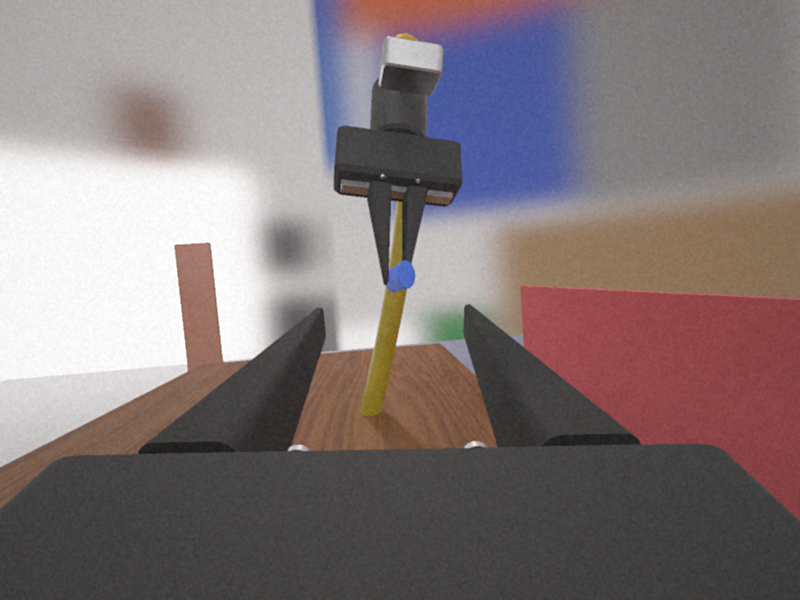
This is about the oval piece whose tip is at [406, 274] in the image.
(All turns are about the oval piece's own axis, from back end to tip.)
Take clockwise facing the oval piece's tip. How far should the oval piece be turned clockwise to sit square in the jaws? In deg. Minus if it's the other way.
8.9

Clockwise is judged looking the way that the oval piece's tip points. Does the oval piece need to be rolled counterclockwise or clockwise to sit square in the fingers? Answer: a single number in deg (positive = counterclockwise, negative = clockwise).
8.9
